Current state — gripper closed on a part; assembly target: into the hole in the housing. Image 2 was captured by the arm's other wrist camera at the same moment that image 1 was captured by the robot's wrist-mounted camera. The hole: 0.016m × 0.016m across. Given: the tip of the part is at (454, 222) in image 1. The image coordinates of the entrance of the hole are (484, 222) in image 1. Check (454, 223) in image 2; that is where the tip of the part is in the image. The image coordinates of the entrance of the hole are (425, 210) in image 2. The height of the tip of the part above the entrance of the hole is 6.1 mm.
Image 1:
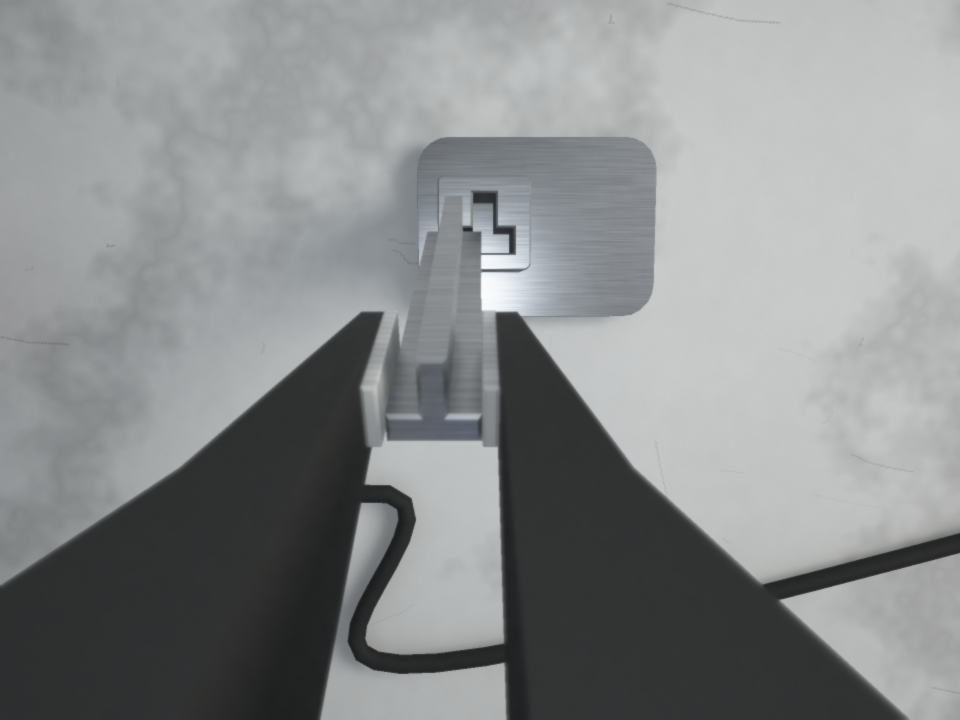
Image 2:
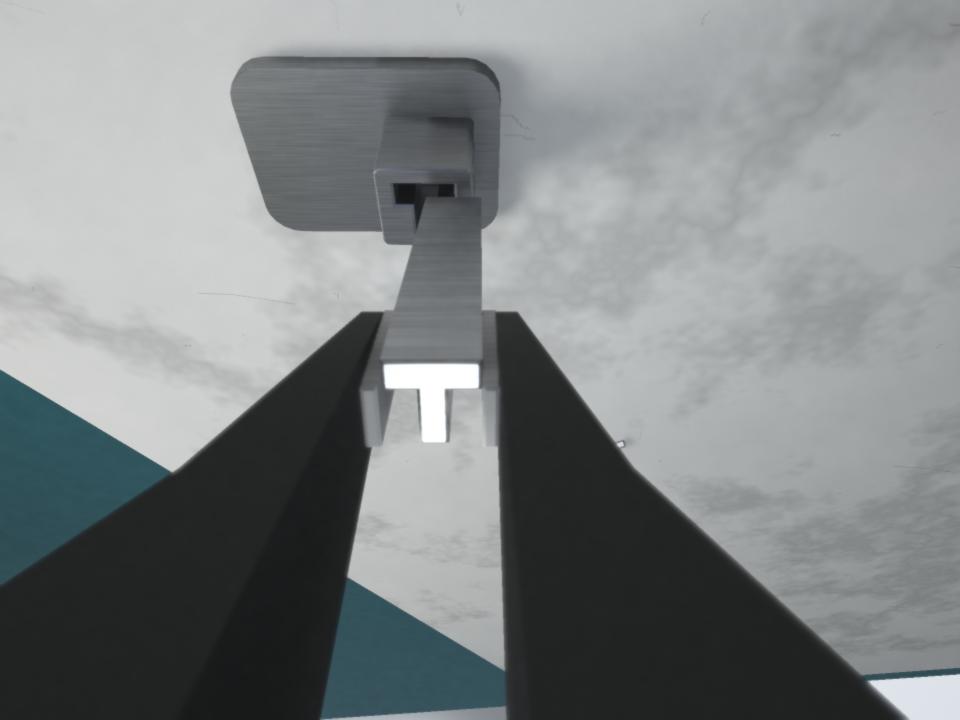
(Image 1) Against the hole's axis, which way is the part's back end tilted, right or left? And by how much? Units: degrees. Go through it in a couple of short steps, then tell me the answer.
Leading end at (454, 222)
50 mm back along its center line: (445, 298)
If it were straight, that would be at (447, 193)
The difference has a component of 3.4 px left
At about 5.3 px/mm, that's 3.4 / 5.3 = 0.6 mm
Its back end leans asin(0.6 / 50) = 1° that way, so its leading end points right
So: 1° left
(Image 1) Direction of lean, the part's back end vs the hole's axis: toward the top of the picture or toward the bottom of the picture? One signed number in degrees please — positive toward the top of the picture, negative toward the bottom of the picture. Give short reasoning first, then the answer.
Leading end at (454, 222)
50 mm back along its center line: (445, 298)
If it were straight, that would be at (447, 193)
The difference has a component of 103.6 px toward the bottom of the picture
At about 5.36 px/mm, that's 103.6 / 5.36 = 19.3 mm
Its back end leans asin(19.3 / 50) = 23° that way, so its leading end points toward the top of the picture
So: -23
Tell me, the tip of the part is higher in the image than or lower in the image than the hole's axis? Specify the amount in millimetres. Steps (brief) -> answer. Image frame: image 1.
Leading end at (454, 222), hole at (484, 222)
Gap along the axis ≈ 6.1 mm
Pushed straight in, it lands at (454, 225)
Its miss has a component of 2.2 px toward the bottom of the picture
Scale that way ≈ 3.74 px/mm
Offset = 2.2 / 3.74 = 0.6 mm
So: 0.6 mm lower
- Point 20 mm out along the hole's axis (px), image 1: (486, 214)
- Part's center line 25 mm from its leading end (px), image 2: (450, 255)
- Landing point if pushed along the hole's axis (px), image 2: (455, 208)
